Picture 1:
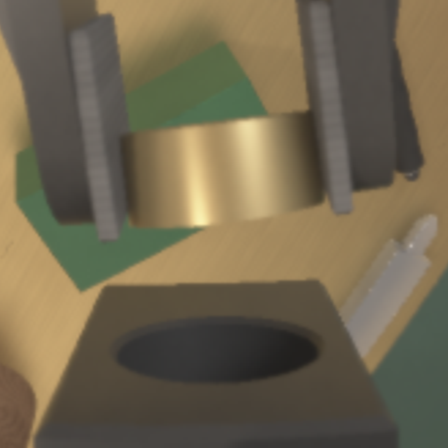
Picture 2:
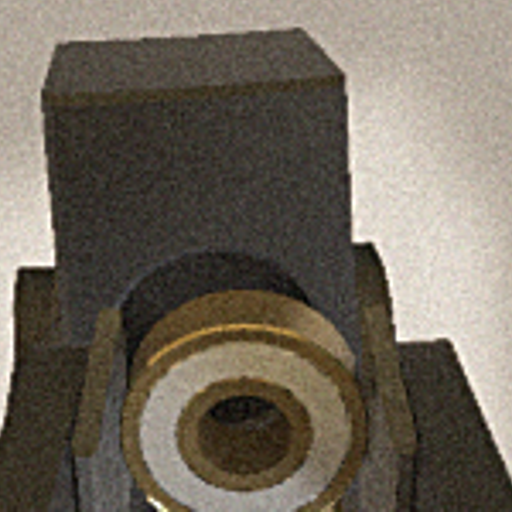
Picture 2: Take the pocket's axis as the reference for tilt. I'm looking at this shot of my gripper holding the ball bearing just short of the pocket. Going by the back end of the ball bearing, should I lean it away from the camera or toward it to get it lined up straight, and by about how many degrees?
Away from the camera, 6°

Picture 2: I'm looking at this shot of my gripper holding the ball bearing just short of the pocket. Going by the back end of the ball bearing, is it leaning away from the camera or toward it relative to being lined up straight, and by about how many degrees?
Toward the camera, 6°

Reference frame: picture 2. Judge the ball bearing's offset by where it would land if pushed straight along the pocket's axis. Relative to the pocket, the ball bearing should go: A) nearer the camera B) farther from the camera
B

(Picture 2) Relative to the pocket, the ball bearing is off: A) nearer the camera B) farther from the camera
A

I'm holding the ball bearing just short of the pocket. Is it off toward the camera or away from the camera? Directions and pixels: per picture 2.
It's off toward the camera.

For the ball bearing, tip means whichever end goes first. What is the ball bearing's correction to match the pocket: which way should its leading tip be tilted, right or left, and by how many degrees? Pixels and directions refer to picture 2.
Left, 5 degrees

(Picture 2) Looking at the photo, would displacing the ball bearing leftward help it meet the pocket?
Yes

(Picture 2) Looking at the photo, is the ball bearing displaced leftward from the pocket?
No
